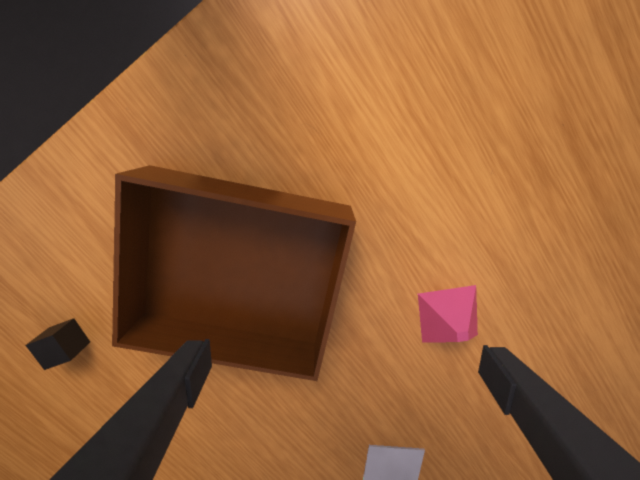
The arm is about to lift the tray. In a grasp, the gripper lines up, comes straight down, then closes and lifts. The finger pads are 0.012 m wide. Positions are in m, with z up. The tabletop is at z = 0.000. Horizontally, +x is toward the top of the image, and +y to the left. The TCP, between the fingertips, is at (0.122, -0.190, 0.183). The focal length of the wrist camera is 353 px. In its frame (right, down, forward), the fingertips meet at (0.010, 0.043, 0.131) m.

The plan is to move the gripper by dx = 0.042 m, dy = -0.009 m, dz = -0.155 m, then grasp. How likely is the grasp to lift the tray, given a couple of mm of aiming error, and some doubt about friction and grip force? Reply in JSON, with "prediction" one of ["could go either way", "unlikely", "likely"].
{"prediction": "unlikely"}

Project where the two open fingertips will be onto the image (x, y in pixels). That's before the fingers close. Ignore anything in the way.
(279, 178) and (413, 180)

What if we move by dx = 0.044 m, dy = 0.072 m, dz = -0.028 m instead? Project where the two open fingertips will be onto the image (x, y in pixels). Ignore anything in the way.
(44, 218) and (289, 223)

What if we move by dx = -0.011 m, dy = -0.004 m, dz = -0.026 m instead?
(239, 336) and (460, 341)

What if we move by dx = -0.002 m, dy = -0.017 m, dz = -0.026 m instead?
(266, 320) and (492, 325)

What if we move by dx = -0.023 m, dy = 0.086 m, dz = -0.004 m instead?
(8, 394) and (254, 399)

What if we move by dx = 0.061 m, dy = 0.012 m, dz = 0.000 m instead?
(154, 190) and (469, 197)

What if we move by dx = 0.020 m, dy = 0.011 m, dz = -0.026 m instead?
(199, 274) and (435, 279)

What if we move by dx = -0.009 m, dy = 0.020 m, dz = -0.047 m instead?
(200, 311) and (397, 315)
